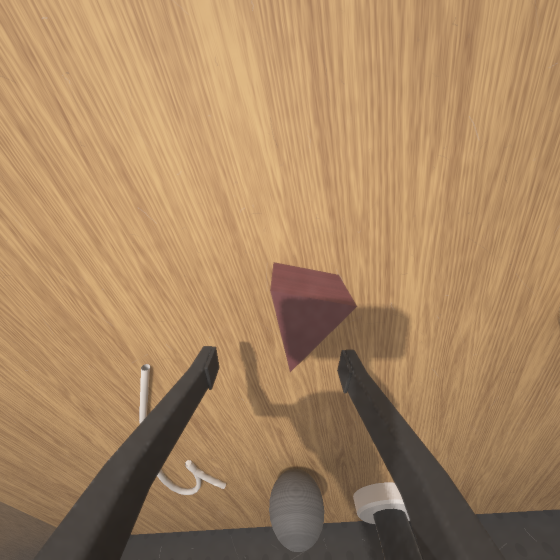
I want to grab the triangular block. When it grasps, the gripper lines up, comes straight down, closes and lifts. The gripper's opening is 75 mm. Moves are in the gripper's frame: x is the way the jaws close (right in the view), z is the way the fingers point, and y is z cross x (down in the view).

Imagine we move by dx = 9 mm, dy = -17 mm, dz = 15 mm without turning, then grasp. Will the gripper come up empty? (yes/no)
no
